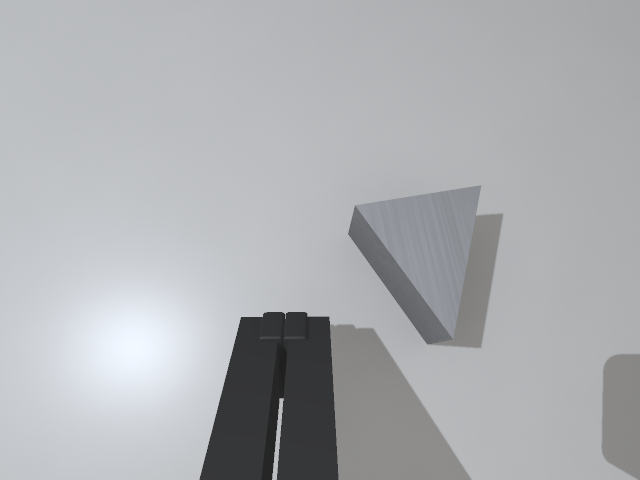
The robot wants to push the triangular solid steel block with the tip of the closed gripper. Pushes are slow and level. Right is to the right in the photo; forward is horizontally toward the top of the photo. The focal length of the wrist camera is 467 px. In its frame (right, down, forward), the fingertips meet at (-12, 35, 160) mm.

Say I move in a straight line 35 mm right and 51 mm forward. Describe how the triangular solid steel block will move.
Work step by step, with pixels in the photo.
The push goes from (286, 341) to (384, 202).
In the photo, it goes mostly up.
The center of mass is at (418, 253). Projected to the push's height, it's at (424, 246).
The push's line passes left of the center of mass.
Pushing up, left of the center of mass, turns it clockwise.
Answer: It slides, and turns clockwise by about 35° (seen from above).
